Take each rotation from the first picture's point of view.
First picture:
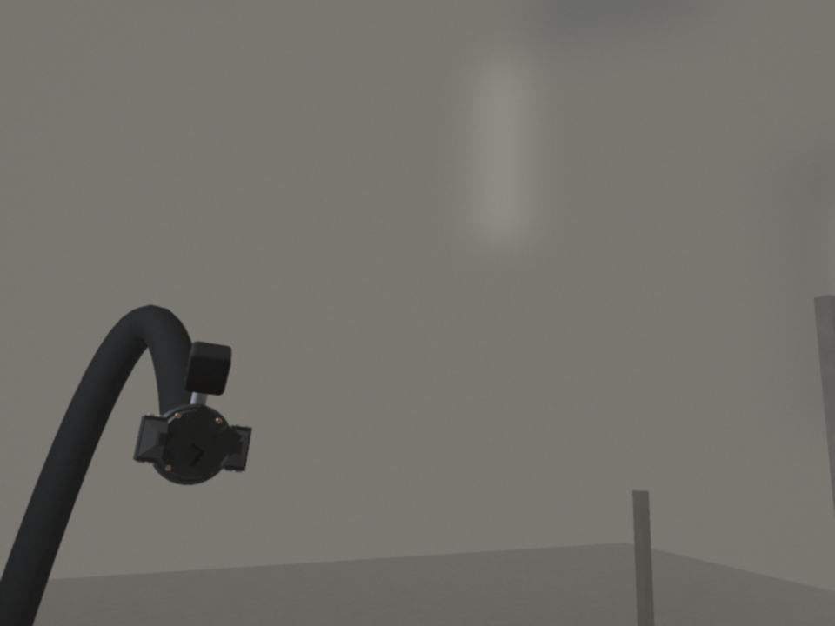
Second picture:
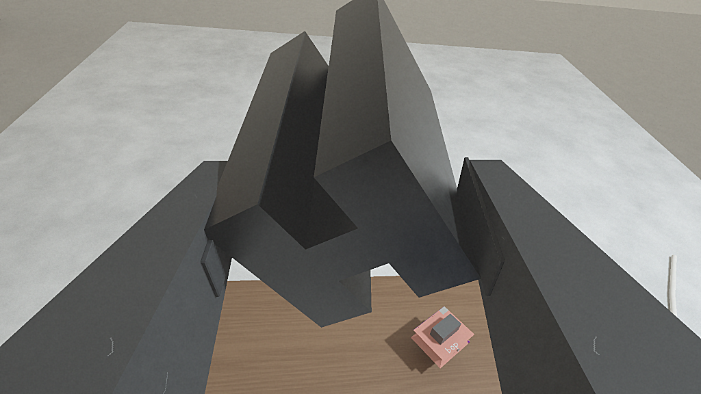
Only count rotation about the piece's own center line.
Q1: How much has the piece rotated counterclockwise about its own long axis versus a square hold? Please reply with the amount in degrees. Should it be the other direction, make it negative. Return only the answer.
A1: -31.2

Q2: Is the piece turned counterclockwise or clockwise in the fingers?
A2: Clockwise
